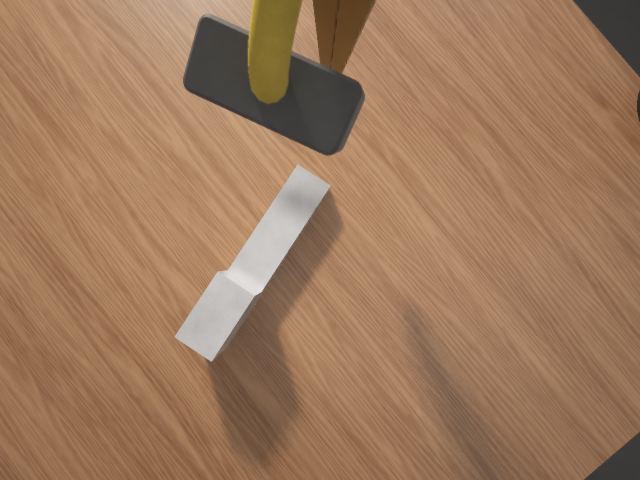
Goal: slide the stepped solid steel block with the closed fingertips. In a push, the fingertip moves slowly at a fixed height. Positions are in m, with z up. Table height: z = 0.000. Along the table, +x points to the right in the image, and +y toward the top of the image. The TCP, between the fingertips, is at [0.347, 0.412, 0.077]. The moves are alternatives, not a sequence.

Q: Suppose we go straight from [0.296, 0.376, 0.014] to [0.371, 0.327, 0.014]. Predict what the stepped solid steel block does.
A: It slides, and turns clockwise by about 35° (seen from above).

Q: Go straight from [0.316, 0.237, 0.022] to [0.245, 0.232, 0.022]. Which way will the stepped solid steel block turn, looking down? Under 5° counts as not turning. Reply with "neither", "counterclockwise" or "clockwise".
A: clockwise

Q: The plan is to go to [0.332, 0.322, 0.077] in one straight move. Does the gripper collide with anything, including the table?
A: No.

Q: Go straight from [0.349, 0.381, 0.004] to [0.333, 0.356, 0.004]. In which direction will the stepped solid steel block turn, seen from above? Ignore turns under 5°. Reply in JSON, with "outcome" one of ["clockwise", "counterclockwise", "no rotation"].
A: {"outcome": "no rotation"}

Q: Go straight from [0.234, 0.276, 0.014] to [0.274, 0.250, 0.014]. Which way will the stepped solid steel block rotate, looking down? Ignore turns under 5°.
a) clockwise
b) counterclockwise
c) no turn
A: b
